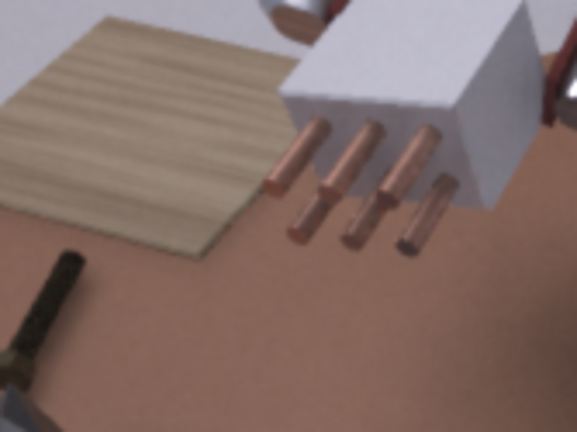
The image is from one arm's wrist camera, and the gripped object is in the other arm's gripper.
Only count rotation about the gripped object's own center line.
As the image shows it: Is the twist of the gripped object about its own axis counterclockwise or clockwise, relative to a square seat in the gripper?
counterclockwise

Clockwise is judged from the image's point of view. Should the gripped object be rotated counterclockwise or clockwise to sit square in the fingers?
clockwise

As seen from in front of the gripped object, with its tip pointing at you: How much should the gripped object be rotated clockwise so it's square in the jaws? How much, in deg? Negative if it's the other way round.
19

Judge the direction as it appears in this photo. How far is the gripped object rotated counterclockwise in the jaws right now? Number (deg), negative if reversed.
19
